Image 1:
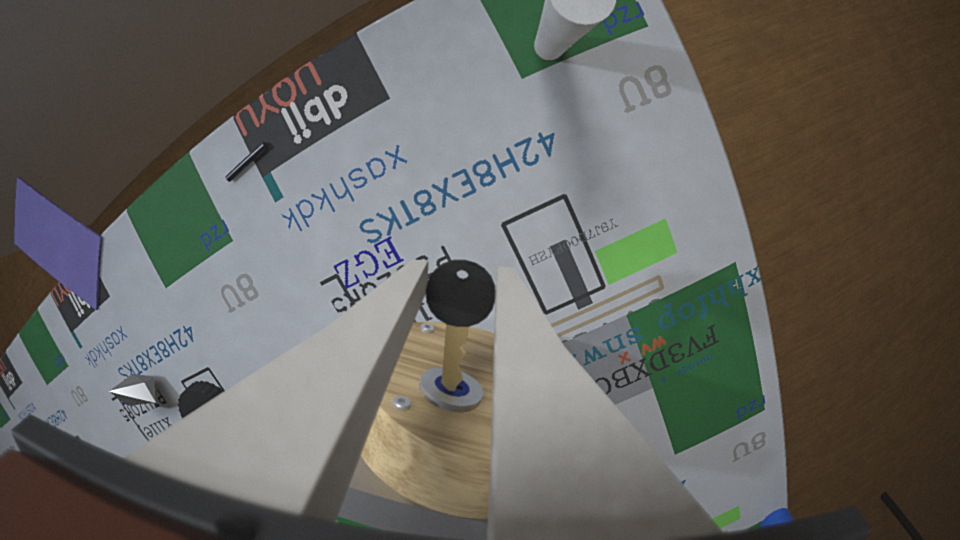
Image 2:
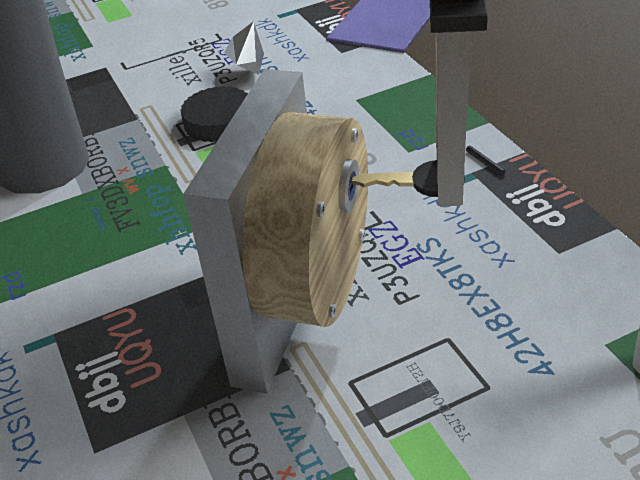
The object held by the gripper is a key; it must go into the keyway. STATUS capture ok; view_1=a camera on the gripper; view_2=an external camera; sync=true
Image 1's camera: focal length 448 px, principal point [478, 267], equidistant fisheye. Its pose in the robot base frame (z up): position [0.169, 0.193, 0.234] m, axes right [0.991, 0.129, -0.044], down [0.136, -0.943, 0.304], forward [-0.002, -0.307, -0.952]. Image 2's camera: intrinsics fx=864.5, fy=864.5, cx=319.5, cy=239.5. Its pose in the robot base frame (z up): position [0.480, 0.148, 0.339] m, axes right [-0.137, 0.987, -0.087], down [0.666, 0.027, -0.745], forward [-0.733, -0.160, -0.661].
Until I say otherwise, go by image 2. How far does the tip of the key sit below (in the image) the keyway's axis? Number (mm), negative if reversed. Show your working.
Tip at [352, 181], keyway at [352, 186]
Gap along the axis ≈ 0.4 mm
Pushed straight in, it lands at [351, 181]
Its miss has a component of 4.9 px toward the top of the picture
Scale that way ≈ 2.15 px/mm
Offset = 4.9 / 2.15 = 2.3 mm
=> -2.3

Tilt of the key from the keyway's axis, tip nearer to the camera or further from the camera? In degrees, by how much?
Nearer, 6°

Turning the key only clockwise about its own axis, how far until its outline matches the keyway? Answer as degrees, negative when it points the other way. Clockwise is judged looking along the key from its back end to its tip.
0

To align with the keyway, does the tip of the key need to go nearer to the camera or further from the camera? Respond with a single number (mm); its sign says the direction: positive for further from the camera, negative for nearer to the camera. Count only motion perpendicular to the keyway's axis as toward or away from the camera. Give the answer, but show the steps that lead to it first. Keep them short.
Image 2: tip at [352, 181], keyway at [352, 186]
Image 1: tip at [451, 388], keyway at [452, 385]
Let g be the gap along the axis, d the offset away from image 2's camera, and s the offset downward in image 2
s ≈ -2.3 mm
In image 2 it looks -0.1 mm out along the axis: 0.97 g + 0.24 d = -0.1
In image 1 it looks 0.3 mm across the axis (right is positive): -0.82 d + 0.57 s = 0.3
Solving: g = 0.4 mm, d = -2.0 mm
=> 2.0

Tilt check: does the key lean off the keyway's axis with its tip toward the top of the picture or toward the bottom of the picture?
Down
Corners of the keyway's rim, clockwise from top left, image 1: [441, 380], [463, 386], [462, 390], [441, 384]
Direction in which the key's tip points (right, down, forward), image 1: [-0.10, 0.93, 0.35]
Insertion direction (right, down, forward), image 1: [-0.28, 0.91, 0.30]
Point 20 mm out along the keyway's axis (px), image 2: [394, 190]
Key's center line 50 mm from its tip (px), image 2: [461, 177]
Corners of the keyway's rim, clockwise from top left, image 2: [354, 178], [354, 182], [349, 194], [349, 189]
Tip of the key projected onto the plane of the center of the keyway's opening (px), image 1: [451, 389]

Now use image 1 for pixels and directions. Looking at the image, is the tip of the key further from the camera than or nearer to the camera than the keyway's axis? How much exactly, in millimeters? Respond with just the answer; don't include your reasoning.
Nearer, 3.0 mm

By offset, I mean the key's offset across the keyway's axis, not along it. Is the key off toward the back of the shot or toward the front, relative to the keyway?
Toward the front
